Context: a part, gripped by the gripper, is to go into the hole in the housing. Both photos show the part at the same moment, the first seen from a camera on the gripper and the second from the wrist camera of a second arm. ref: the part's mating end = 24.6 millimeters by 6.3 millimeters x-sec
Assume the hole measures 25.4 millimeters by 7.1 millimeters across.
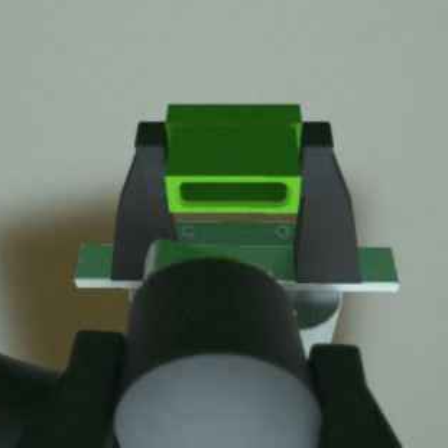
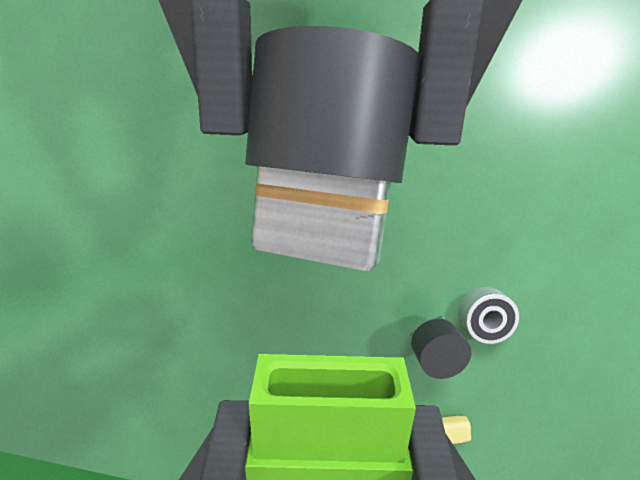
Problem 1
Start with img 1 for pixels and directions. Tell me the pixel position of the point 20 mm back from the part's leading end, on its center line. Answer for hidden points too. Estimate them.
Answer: [214, 340]
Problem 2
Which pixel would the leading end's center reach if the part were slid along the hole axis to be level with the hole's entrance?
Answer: [213, 173]
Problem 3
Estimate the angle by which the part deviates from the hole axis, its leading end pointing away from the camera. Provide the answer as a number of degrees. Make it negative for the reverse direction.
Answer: 19.4
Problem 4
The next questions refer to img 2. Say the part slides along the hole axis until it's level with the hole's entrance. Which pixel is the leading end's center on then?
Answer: [311, 352]
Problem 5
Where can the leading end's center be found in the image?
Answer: [312, 257]
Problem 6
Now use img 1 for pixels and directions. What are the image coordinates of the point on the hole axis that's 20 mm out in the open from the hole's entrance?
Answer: [232, 268]
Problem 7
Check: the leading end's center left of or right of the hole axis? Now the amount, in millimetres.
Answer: 4.7 mm left
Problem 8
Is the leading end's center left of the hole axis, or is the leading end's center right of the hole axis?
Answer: Left
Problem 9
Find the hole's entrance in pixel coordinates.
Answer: [233, 195]
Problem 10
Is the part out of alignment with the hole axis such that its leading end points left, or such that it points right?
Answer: Left
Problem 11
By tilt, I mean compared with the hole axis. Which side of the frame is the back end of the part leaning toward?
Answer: Right
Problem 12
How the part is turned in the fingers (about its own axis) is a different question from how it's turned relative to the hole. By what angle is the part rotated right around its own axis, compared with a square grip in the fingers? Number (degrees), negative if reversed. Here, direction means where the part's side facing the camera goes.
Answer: 15.5
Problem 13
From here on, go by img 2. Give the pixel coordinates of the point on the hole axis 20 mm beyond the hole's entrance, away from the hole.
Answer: [336, 298]
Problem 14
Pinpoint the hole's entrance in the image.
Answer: [331, 379]
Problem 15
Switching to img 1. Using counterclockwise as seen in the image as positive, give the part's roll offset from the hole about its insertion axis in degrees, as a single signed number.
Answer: -20.6
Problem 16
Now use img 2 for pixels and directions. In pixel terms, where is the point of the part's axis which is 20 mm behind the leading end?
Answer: [325, 149]
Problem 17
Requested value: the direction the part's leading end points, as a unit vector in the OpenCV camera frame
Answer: [-0.12, 0.98, 0.15]
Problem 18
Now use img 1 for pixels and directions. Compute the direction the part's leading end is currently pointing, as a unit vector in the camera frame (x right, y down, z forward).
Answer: [-0.05, -0.35, 0.93]
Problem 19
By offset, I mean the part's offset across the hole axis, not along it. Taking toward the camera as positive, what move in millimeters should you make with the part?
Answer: -7.1 mm
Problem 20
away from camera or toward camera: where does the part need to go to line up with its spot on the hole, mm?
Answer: away from camera, 7.1 mm
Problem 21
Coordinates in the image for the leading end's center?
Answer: [209, 264]
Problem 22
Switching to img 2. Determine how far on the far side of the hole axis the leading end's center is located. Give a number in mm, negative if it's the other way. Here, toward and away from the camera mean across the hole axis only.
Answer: 7.2
